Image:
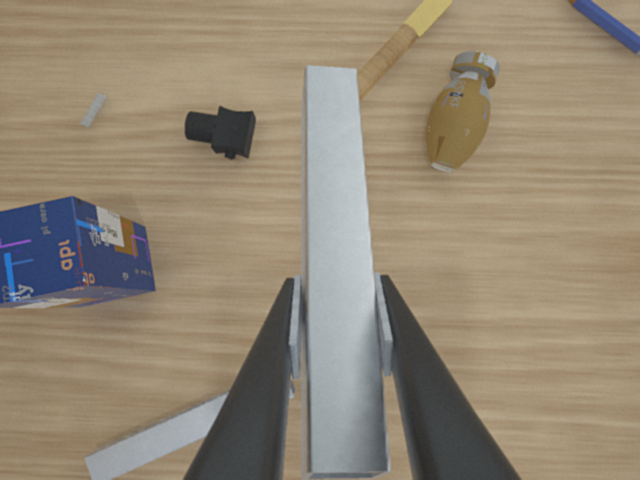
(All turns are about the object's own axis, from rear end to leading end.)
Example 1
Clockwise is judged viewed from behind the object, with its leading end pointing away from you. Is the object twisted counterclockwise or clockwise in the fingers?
clockwise
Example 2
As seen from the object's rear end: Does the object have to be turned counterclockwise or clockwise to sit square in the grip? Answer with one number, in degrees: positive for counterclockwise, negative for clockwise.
8
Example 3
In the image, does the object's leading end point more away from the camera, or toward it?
away
